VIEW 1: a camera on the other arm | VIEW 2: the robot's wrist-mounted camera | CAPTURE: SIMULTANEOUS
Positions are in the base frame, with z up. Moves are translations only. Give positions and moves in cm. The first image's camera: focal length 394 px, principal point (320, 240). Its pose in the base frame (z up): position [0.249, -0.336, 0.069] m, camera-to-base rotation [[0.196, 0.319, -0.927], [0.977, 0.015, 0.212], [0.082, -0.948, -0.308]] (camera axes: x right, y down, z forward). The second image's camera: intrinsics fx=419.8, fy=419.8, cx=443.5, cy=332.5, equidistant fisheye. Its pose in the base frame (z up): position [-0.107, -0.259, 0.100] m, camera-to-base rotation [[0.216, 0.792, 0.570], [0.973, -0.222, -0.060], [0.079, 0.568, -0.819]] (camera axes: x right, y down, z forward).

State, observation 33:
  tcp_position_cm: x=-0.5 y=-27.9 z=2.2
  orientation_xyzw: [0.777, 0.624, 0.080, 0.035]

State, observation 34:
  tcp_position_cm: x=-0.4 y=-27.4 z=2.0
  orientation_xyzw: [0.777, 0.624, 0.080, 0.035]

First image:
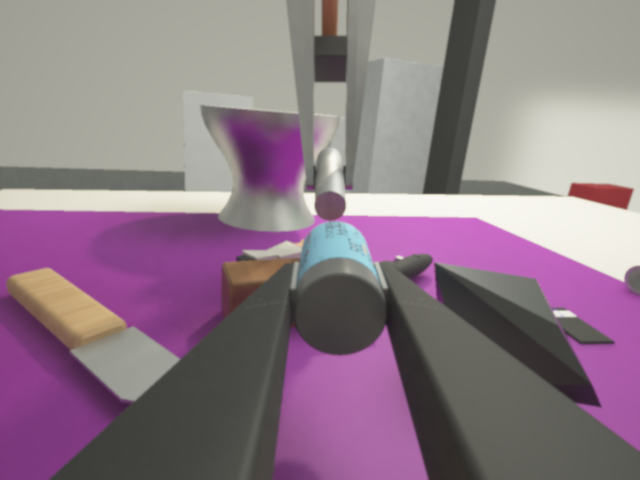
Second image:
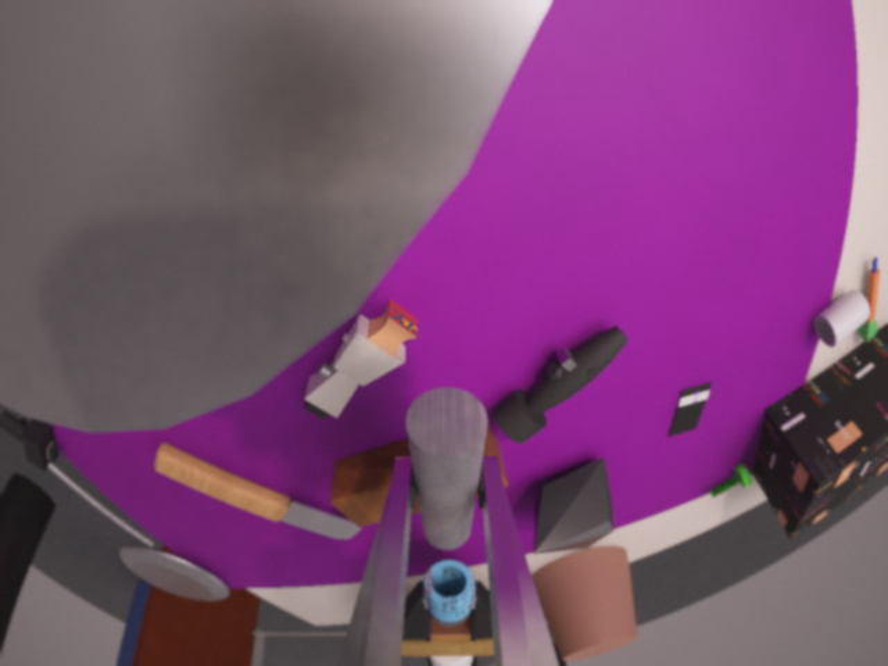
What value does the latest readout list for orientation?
[0.777, 0.624, 0.080, 0.035]
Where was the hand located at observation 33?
x=-0.5 y=-27.9 z=2.2
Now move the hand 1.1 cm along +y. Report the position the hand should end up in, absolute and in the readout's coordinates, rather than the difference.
x=-0.4 y=-26.3 z=2.0
